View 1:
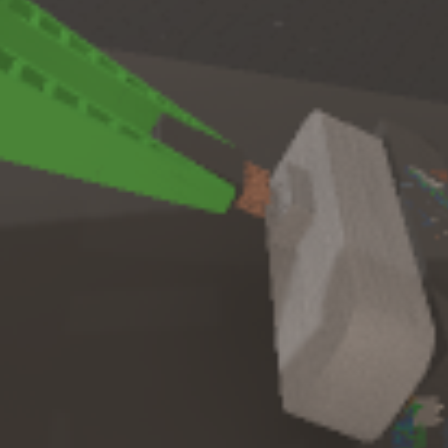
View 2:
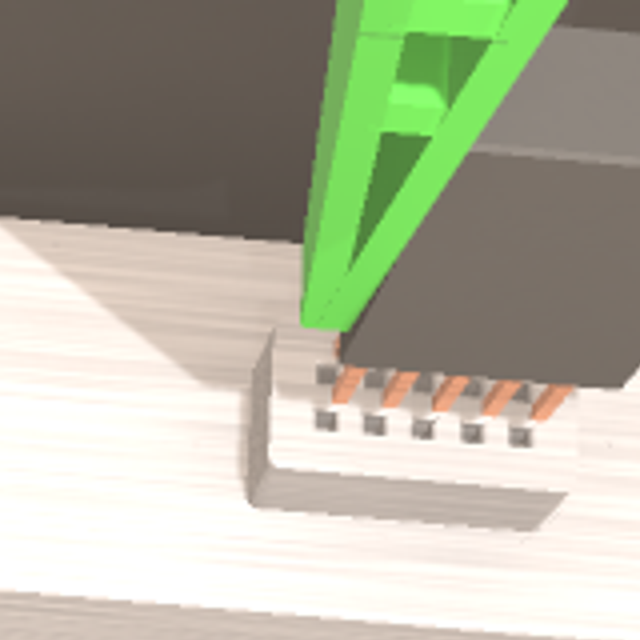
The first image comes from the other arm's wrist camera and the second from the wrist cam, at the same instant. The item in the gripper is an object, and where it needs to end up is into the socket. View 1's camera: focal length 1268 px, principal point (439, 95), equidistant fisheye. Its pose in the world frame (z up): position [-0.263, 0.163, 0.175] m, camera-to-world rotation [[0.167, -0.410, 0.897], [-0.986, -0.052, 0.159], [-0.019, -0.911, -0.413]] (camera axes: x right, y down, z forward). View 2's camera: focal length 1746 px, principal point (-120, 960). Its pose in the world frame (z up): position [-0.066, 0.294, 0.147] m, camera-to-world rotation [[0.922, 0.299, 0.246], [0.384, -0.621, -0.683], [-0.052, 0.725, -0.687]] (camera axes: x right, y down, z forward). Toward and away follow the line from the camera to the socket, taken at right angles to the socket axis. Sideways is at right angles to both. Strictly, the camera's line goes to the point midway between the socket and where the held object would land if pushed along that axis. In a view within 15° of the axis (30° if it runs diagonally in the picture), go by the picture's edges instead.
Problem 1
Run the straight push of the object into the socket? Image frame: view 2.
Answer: Yes. It's lined up and straight, so slide it straight in.

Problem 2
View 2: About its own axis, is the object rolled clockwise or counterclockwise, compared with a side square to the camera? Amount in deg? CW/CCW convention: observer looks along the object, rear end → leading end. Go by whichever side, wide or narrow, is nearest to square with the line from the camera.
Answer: counterclockwise, 30 degrees

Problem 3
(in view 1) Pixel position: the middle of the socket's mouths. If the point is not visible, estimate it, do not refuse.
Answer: (277, 199)

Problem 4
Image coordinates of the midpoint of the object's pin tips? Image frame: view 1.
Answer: (265, 194)

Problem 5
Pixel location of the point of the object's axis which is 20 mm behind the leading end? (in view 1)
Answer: (190, 159)

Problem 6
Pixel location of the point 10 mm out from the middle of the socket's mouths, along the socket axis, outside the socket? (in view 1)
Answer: (240, 182)

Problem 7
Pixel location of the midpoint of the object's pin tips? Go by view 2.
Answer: (439, 382)

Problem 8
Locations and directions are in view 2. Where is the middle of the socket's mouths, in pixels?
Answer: (424, 404)

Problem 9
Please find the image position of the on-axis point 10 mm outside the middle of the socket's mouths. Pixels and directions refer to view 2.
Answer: (474, 330)

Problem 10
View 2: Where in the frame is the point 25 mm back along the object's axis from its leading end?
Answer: (593, 154)

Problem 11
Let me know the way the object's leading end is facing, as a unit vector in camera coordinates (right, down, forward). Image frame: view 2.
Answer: [-0.03, 0.18, 0.98]

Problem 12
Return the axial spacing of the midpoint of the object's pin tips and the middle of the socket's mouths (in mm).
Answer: 3.2 mm

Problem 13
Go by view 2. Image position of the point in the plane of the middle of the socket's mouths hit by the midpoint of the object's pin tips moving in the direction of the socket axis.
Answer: (424, 404)

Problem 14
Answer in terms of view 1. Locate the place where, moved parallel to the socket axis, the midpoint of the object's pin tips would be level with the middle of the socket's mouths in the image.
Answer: (277, 199)
